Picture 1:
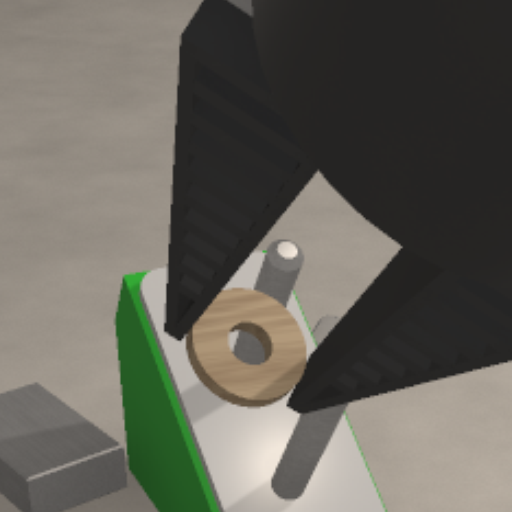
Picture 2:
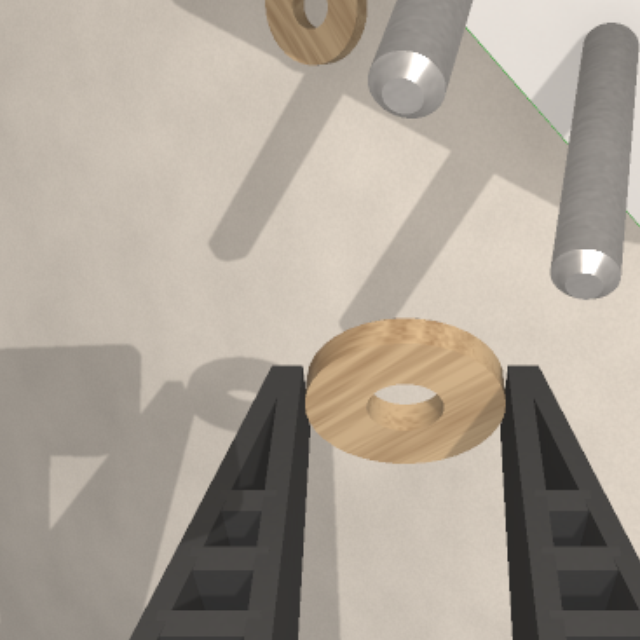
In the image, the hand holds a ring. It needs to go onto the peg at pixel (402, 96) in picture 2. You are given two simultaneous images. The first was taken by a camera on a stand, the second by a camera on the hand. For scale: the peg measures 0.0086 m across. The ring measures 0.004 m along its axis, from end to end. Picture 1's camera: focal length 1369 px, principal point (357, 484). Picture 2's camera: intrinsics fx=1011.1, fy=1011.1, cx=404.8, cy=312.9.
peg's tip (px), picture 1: (287, 250)
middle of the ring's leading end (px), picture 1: (243, 352)
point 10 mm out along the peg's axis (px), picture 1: (297, 222)
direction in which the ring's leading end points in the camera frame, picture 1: [-0.43, 0.34, 0.84]
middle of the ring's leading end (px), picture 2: (405, 381)
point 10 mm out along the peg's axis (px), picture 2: (383, 154)
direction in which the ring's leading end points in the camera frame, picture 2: [0.00, -0.74, 0.67]
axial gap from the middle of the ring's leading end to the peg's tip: 9.7 mm
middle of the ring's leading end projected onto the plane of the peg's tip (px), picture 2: (419, 325)
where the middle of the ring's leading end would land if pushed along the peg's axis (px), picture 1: (234, 376)
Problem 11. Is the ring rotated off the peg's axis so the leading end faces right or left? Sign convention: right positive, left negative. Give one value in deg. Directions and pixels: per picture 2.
-11
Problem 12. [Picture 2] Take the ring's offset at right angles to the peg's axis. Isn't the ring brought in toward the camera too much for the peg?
No
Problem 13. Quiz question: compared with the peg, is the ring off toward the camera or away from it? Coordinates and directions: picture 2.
Away from it
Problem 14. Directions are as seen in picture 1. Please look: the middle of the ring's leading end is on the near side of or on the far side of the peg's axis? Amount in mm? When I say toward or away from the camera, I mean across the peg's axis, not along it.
near side, 36.1 mm
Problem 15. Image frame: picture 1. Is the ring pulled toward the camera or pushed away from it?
pulled
